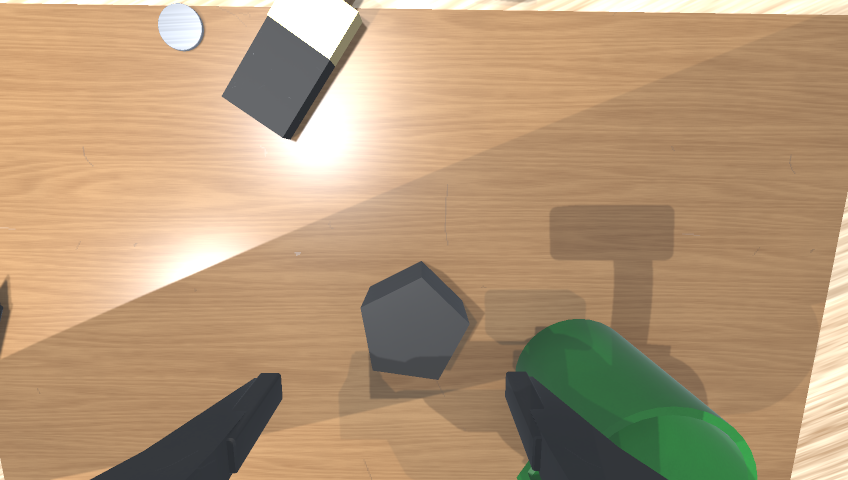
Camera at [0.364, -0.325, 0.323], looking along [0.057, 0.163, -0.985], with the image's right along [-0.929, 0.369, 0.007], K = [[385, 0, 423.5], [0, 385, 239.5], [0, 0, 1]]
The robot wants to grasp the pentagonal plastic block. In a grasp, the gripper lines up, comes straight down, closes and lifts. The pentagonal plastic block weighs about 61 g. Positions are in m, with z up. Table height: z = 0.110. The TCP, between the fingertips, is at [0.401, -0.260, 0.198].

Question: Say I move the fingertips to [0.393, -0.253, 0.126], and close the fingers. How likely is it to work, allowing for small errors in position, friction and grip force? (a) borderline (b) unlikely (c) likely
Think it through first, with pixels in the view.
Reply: Open fingertips: [347, 319] and [494, 319]
Their height above the table: 0.016 m
Way in: clear.
The fingers overlap it by 0.019 m from their tips.
Width at the pads: 0.050 m
Once gripped, the pads press on it about 20° from head-on.
Weight: about 61 g
Center of mass: [413, 319], 0.002 m horizontally from the middle of where it's gripped
The pads can hold that.
Answer: c
